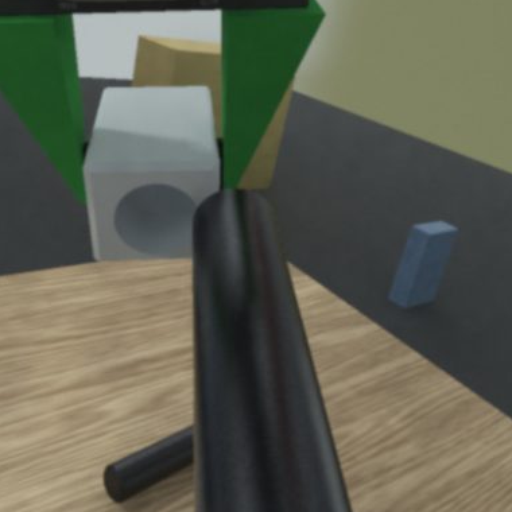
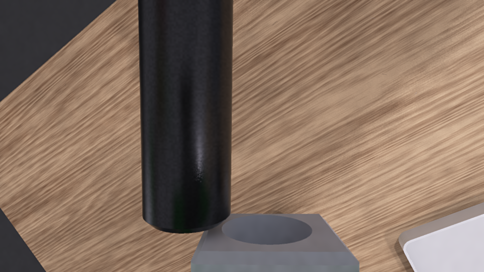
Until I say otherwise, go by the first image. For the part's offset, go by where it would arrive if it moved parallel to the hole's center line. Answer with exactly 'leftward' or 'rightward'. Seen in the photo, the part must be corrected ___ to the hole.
leftward

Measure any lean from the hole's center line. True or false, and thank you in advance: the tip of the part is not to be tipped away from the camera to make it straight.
True

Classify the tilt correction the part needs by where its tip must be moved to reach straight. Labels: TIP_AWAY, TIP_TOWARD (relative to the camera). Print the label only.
TIP_TOWARD

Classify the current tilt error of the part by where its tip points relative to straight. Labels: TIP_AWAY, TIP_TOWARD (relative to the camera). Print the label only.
TIP_AWAY
